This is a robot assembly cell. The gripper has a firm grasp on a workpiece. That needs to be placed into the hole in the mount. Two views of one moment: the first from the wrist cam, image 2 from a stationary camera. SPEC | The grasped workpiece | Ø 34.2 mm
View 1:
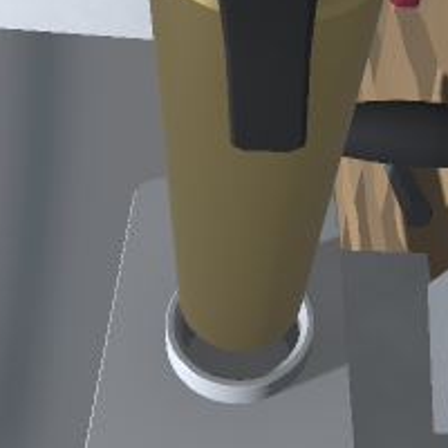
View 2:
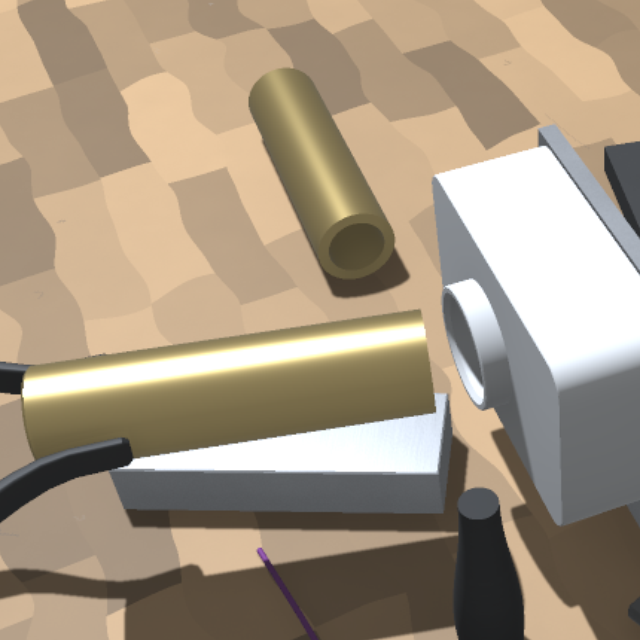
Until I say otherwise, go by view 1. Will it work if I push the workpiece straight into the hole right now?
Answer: Not yet. Tilt the workpiece's back end 11.6° away from the camera, pivoting on its tip. Move the workpiece 0.5 mm right and 1.1 mm towards the camera. Then guide it straight in.
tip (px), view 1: (241, 290)
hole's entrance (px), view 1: (241, 318)
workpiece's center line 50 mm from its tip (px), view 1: (249, 200)
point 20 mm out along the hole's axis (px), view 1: (244, 277)
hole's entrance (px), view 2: (462, 349)
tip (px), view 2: (428, 361)
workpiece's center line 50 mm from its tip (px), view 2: (274, 384)
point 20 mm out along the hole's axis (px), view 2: (405, 366)
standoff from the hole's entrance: 12.5 mm
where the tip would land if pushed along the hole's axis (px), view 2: (464, 350)
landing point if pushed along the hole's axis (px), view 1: (240, 315)
